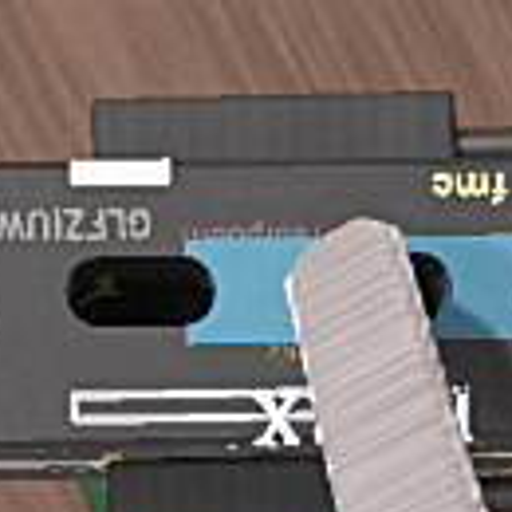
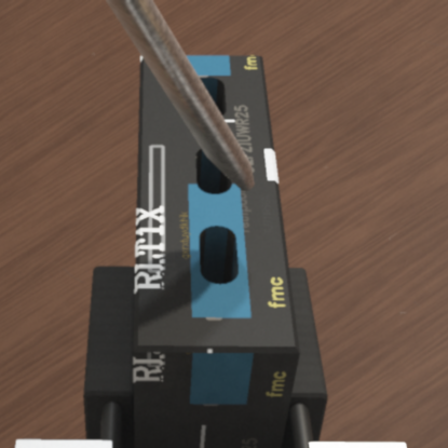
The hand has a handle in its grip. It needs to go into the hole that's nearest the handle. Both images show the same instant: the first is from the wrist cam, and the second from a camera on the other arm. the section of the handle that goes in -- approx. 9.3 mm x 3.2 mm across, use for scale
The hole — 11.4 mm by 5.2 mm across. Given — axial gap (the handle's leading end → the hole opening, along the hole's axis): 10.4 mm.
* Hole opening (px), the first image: [378, 287]
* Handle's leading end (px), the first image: [338, 242]
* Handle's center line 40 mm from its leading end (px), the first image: [406, 494]
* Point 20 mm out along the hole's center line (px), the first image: [397, 263]
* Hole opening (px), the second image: [218, 254]
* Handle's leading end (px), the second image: [240, 179]
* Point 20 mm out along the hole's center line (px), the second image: [228, 137]
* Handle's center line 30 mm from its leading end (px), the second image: [130, 2]
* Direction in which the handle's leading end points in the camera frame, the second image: [0.47, 0.54, 0.69]
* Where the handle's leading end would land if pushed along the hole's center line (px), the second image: [234, 236]
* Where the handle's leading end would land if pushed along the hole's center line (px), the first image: [331, 255]
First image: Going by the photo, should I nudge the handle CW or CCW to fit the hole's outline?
Nudge it 29° CW.
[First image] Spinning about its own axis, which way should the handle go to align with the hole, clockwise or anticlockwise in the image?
It should go clockwise.
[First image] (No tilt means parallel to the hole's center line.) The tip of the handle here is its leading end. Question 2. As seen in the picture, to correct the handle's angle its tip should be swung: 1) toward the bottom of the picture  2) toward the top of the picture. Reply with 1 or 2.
1
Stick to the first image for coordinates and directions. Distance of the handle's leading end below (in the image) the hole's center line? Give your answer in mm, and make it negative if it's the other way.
-2
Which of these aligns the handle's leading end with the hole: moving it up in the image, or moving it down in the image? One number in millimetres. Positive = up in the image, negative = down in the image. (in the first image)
-2
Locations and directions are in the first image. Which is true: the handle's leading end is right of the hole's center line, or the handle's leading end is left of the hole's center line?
Left
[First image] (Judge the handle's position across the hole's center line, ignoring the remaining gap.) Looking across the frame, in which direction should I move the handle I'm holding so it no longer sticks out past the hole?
To the right.
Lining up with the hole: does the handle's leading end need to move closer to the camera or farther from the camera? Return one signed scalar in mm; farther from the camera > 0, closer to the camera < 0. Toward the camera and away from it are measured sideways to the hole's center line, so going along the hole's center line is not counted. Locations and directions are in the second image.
-4
